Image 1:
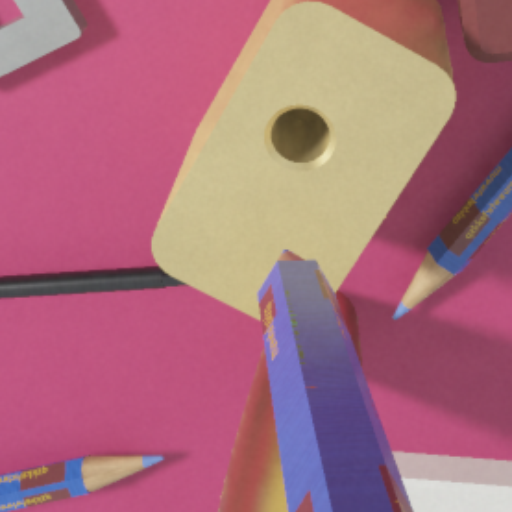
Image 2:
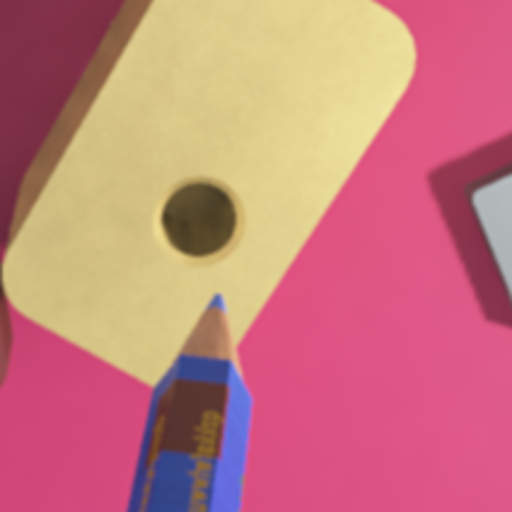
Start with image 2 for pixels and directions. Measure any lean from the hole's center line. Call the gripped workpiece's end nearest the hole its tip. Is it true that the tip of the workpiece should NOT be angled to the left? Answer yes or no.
no
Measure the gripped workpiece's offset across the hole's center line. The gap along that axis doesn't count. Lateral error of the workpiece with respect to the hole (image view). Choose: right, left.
Left
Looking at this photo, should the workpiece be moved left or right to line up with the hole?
It should be moved right.
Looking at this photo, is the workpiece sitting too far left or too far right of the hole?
It's sitting too far left.
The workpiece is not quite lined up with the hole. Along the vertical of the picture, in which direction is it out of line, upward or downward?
Upward
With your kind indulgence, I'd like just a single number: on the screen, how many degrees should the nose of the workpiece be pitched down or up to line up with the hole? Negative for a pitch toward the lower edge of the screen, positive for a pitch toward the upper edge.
-12.7°
